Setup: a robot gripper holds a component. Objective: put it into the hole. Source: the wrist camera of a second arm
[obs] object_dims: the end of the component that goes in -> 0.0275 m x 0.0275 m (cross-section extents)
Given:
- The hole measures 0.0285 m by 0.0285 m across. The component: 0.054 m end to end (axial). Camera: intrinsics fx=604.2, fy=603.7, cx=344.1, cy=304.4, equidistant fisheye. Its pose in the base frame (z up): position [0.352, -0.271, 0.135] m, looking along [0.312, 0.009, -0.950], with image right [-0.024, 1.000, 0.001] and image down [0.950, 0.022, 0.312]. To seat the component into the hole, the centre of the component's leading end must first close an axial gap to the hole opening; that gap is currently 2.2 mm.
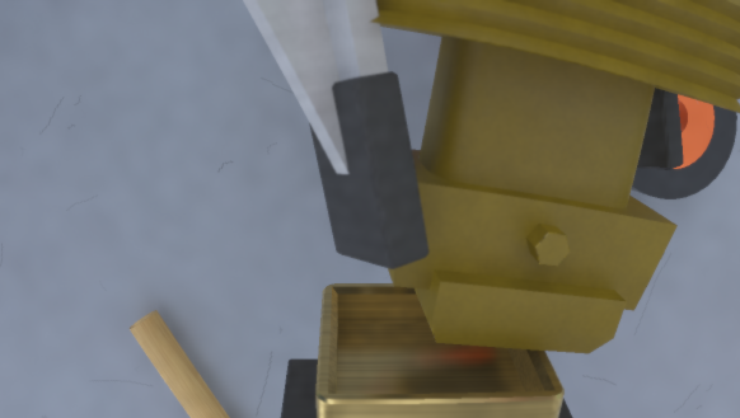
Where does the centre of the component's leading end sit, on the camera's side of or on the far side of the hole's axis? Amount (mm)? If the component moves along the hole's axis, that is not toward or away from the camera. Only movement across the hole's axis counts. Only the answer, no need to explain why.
Far side, 5.2 mm
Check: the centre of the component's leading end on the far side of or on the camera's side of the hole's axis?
Far side
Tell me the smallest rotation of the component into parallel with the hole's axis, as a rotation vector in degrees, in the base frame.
[1, 3, 8]
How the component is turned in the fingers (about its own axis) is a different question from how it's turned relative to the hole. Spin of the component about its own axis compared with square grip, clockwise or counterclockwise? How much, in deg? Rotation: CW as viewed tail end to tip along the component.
Clockwise, 27 degrees
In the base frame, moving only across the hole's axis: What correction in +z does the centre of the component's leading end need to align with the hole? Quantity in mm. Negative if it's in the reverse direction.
3.0
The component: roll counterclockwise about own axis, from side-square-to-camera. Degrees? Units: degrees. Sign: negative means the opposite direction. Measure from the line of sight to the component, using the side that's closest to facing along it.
23
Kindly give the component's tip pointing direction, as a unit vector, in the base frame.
[0.98, -0.11, -0.14]
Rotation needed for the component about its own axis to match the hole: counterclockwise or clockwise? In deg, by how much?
Clockwise, 4 degrees
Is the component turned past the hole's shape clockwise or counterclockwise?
counterclockwise
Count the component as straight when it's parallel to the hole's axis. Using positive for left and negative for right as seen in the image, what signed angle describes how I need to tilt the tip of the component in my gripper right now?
-7°
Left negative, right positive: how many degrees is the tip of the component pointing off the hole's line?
-7°
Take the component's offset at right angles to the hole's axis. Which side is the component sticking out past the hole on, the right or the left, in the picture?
right
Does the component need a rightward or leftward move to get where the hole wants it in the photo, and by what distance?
Leftward, 9.1 mm
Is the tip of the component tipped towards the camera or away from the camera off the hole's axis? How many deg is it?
Towards, 4 degrees
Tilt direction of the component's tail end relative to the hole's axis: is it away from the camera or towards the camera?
Away
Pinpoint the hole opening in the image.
x=431, y=332
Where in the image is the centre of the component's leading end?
x=492, y=310
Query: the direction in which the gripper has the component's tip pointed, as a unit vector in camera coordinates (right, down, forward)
[-0.14, 0.89, 0.44]
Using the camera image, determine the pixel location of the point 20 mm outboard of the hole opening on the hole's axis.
x=440, y=206
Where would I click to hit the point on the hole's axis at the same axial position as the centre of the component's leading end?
x=432, y=319
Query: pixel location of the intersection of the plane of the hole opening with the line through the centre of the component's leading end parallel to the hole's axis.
x=491, y=322
